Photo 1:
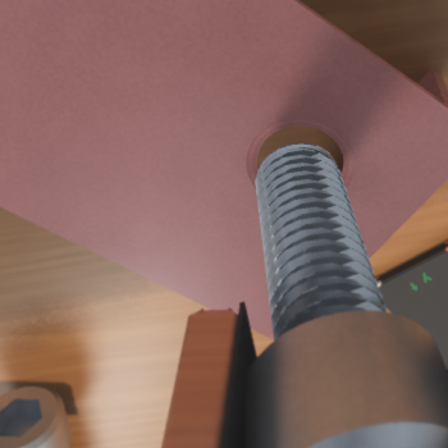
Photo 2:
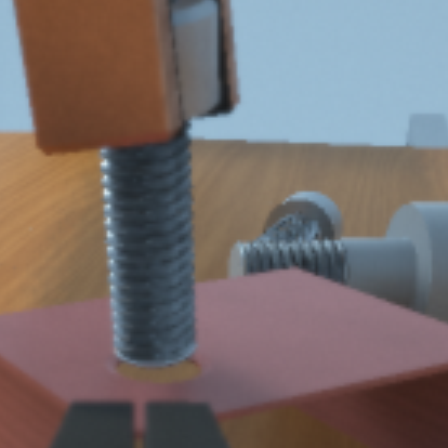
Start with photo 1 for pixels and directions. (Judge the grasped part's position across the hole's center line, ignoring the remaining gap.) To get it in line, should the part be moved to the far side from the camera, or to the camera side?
To the camera side, 1.0 mm.

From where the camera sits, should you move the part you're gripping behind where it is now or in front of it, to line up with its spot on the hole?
In front

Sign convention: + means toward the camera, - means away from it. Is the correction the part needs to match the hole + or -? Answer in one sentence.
The correction is +.

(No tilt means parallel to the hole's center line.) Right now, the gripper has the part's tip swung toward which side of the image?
Left

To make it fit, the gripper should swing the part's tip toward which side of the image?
Right

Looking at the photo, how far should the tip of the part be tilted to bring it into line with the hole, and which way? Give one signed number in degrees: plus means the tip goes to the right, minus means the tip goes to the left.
10°
